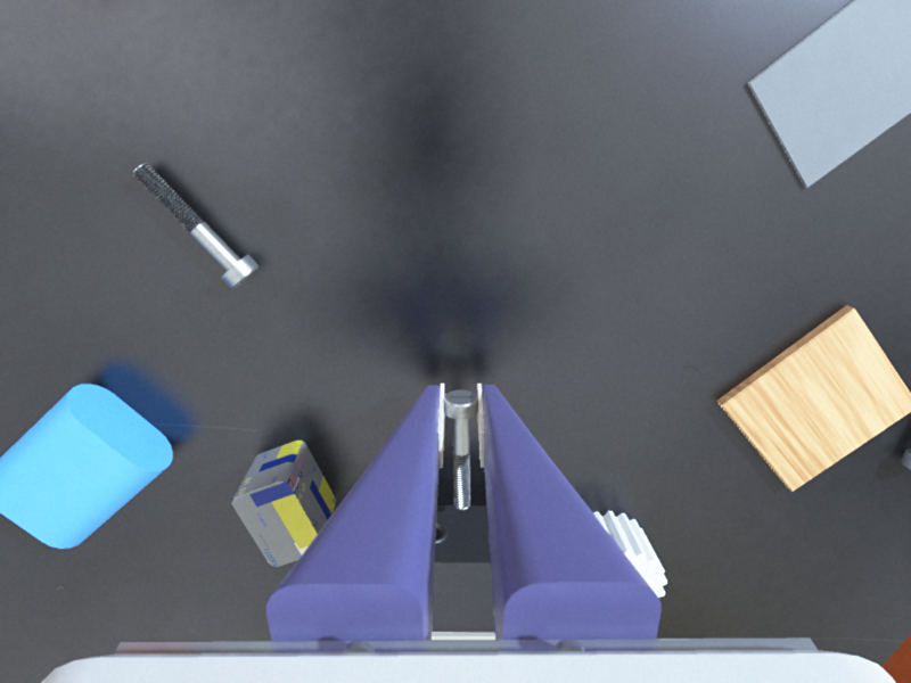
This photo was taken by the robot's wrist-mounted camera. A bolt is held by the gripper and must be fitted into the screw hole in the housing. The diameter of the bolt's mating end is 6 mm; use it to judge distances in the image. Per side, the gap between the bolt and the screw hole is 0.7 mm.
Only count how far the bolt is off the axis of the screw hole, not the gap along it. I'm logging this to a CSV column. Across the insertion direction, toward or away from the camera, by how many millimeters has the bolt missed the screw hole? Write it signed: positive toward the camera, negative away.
-7.4
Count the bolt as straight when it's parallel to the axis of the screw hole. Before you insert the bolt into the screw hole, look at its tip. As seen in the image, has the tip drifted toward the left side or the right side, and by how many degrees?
The right side, 3 degrees
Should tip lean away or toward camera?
toward
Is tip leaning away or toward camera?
away
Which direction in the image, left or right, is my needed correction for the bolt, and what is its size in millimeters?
Left, 10.5 mm
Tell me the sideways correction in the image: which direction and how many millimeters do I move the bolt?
Left, 10.5 mm
